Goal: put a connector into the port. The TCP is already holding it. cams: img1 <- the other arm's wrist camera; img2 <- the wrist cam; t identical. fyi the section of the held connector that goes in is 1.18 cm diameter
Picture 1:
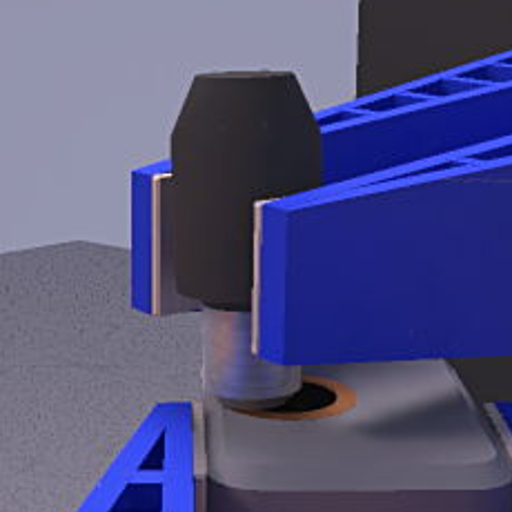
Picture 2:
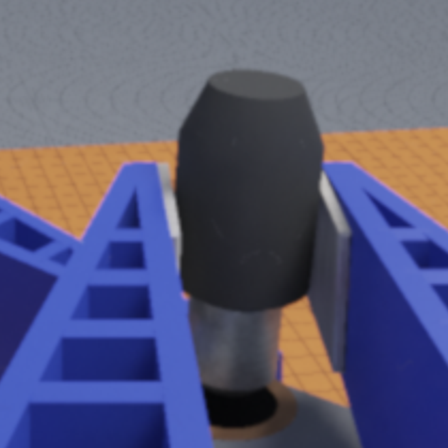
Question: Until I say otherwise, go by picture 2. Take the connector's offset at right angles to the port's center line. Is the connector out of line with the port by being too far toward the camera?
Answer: No
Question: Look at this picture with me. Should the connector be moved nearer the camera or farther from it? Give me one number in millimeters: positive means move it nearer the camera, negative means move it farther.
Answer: +4.7 mm
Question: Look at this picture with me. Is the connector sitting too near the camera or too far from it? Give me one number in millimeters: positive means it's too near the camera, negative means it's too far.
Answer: -4.7 mm
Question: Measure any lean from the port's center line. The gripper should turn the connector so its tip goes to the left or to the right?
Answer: So the tip goes to the right.
